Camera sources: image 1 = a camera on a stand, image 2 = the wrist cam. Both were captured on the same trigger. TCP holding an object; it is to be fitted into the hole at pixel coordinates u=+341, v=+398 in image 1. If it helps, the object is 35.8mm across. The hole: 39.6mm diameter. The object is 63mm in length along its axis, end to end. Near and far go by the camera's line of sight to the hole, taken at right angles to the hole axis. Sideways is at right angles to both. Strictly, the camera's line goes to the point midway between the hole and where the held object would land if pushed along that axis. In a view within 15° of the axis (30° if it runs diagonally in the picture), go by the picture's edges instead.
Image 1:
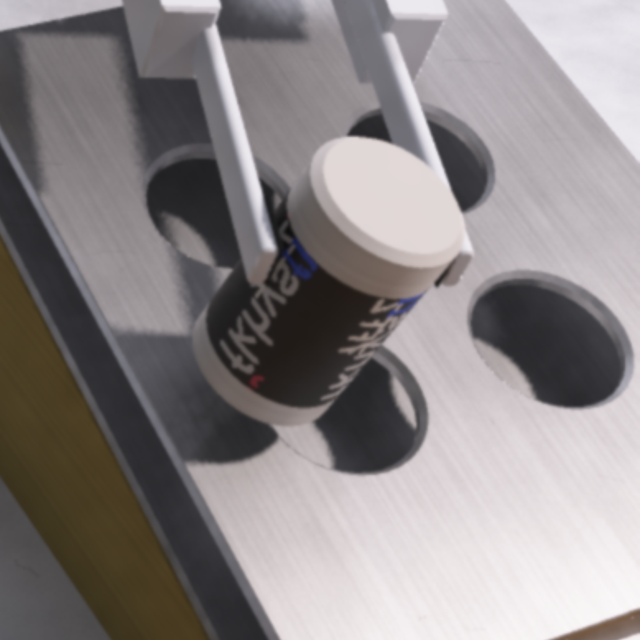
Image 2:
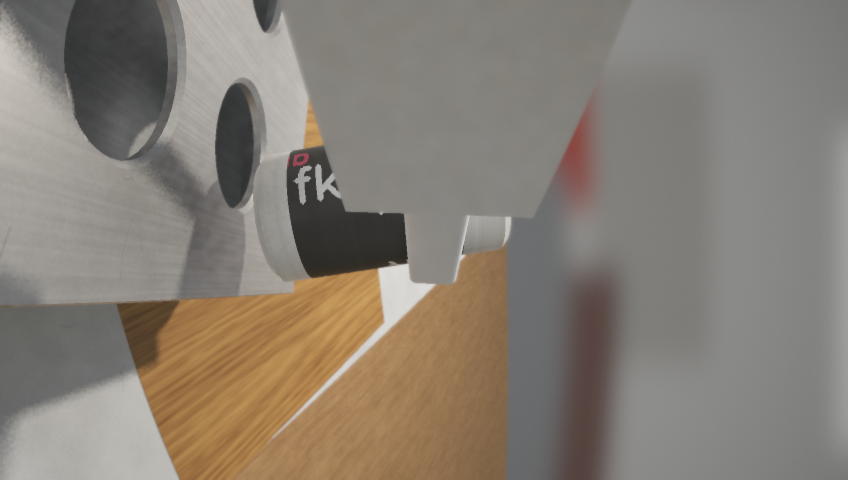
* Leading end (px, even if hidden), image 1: (259, 366)
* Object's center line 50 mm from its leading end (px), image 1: (361, 234)
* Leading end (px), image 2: (271, 219)
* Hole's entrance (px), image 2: (244, 145)
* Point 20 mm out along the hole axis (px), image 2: (305, 145)
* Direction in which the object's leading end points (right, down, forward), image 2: [-0.99, 0.15, -0.04]
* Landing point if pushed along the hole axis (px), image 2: (227, 218)
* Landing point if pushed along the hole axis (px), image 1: (243, 398)
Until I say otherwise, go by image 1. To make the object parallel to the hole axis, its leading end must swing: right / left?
Right
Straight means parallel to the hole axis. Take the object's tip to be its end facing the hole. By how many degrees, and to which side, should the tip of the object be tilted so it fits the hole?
8° to the right
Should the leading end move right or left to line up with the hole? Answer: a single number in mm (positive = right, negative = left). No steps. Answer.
20
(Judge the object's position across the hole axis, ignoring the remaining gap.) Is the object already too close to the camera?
Yes
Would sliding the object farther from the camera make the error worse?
No
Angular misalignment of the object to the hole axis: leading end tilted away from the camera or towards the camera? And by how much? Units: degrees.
Towards, 8 degrees
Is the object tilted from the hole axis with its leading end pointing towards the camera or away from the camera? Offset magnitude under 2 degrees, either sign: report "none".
Towards
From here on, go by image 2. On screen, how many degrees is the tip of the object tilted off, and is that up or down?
11°, down
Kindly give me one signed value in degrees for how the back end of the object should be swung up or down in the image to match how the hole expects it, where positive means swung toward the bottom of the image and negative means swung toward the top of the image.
+11°
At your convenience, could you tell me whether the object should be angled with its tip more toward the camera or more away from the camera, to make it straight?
Away
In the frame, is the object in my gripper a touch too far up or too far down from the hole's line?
down
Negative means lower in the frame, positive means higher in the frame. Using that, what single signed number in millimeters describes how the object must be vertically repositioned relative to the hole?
+22 mm
